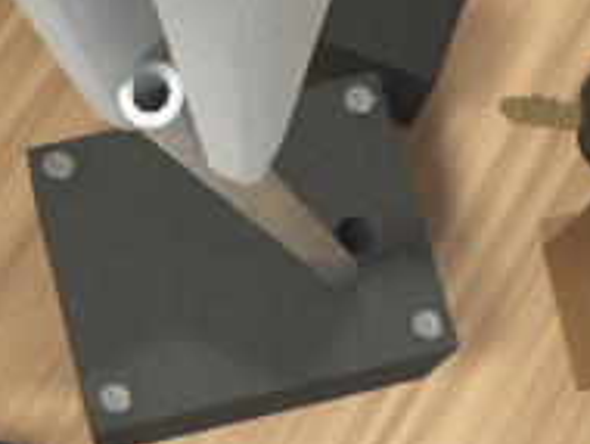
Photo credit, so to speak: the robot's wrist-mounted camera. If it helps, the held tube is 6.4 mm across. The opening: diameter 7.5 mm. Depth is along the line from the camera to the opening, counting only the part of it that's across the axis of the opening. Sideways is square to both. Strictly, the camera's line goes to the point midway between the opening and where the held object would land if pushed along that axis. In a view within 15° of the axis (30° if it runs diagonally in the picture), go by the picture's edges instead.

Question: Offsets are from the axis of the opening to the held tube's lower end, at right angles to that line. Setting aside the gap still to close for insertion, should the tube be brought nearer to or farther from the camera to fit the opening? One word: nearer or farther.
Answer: farther
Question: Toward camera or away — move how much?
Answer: 9 mm away from the camera.
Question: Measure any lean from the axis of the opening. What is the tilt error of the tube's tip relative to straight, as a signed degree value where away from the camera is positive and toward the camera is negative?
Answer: +18°
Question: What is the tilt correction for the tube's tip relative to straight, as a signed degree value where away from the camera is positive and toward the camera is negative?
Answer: -18°
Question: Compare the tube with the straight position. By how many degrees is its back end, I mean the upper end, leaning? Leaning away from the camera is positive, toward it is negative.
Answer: -18°
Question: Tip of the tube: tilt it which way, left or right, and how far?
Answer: 10° to the left
